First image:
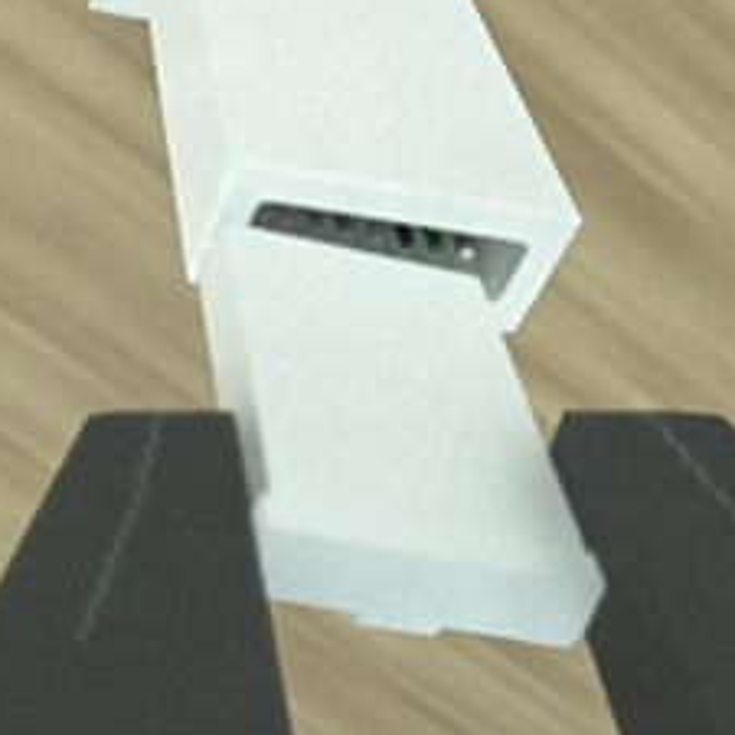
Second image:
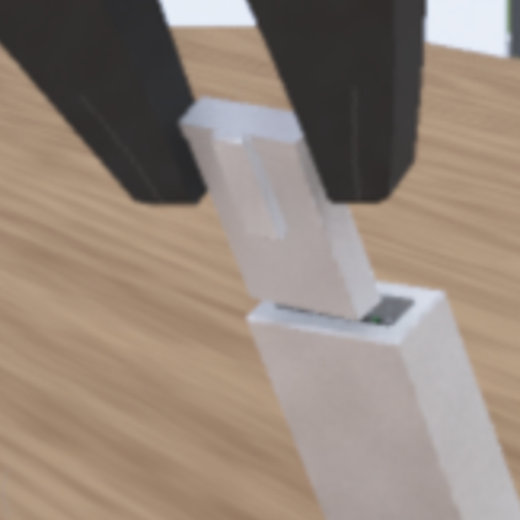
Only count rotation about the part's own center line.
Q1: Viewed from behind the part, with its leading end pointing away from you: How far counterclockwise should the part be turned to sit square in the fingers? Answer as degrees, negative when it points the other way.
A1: 15
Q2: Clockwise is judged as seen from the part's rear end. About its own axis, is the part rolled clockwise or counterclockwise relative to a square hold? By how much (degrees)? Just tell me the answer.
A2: Clockwise, 15°
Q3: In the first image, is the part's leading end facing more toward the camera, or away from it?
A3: Away
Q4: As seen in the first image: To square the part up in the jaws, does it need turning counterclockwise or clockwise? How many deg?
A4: Counterclockwise, 15°
